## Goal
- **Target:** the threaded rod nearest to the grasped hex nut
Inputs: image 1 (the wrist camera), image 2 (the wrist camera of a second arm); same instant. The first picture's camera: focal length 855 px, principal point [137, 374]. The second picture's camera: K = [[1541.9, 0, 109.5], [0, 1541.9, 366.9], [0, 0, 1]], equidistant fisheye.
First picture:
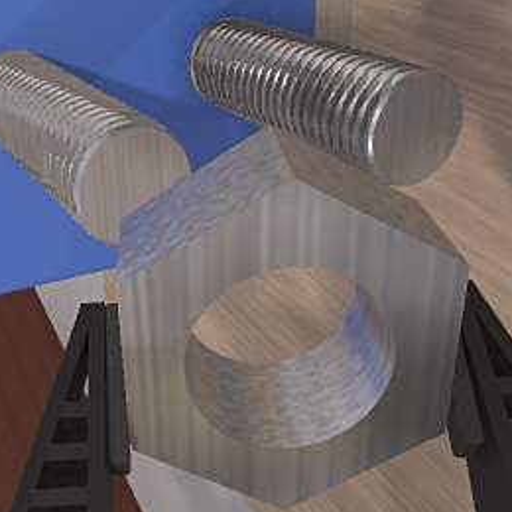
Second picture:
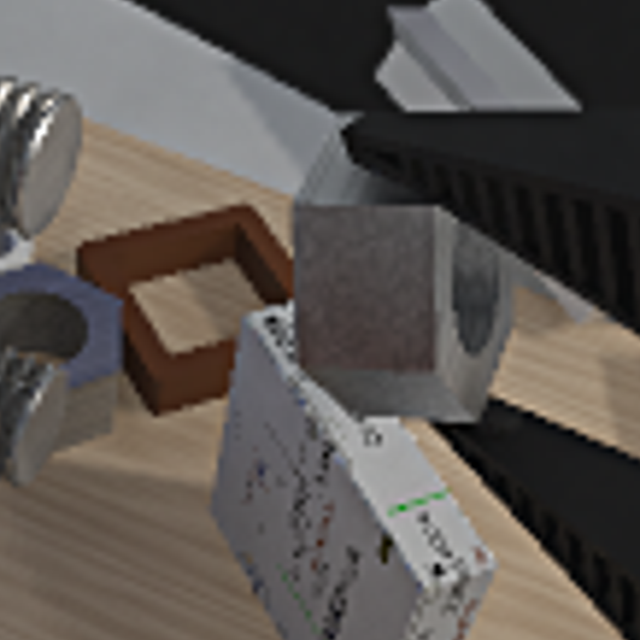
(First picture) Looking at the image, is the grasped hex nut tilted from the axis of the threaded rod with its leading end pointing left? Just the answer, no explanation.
no
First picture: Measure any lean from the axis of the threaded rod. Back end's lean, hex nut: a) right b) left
b
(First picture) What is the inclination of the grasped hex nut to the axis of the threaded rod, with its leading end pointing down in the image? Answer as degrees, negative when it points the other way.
-2
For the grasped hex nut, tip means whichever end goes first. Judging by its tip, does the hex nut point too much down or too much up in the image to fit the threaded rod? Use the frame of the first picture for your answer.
up
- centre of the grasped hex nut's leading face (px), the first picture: [266, 286]
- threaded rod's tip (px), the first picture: [136, 188]
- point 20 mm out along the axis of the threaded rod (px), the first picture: [182, 223]
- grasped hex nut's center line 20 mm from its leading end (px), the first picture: [288, 362]
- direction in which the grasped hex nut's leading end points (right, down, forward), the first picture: [0.00, -0.53, 0.85]
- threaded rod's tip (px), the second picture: [53, 168]
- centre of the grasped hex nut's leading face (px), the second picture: [344, 266]
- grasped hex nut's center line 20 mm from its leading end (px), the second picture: [474, 270]
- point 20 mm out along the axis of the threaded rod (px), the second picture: [174, 208]
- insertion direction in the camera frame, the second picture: [-0.91, -0.33, 0.24]
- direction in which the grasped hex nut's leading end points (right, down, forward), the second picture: [-0.87, -0.05, 0.50]
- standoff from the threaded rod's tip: 47.0 mm
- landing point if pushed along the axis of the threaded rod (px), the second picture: [53, 169]
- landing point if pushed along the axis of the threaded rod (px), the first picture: [137, 188]
